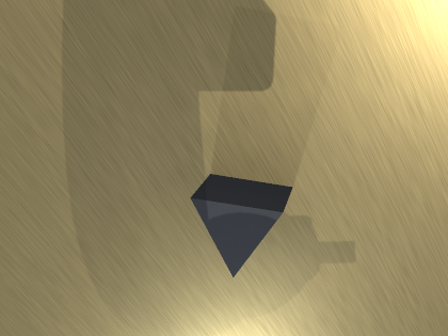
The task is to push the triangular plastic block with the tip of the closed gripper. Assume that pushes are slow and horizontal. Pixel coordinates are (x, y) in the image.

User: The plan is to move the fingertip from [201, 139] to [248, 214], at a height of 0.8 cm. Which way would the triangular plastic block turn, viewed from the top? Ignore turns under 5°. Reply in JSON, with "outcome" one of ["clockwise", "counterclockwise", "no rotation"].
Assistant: {"outcome": "counterclockwise"}
